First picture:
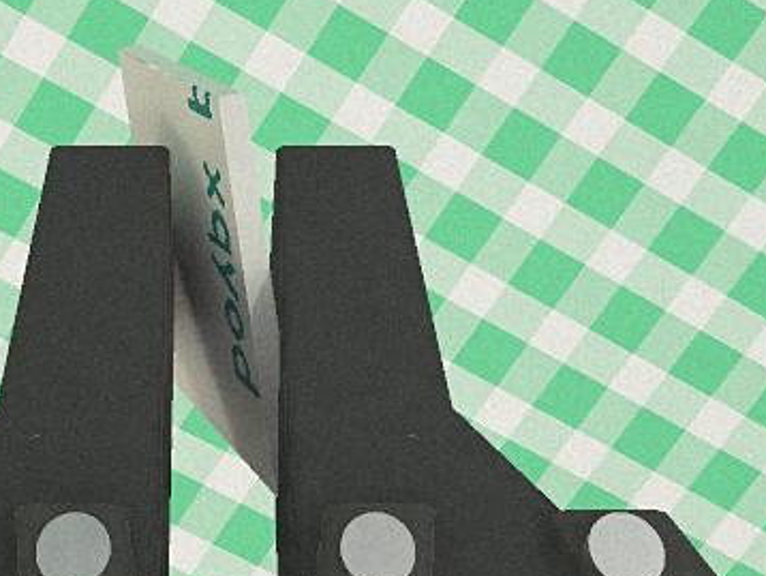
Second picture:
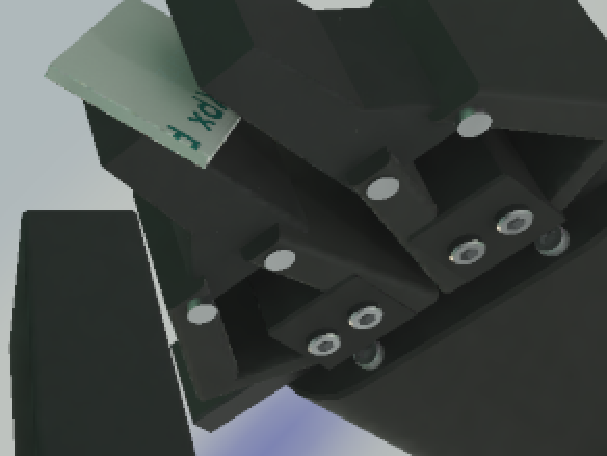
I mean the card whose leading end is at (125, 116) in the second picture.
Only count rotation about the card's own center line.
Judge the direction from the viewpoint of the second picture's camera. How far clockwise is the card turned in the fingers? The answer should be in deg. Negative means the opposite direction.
-22
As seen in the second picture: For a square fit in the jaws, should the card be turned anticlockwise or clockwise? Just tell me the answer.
Clockwise
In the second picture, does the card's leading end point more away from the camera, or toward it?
Toward
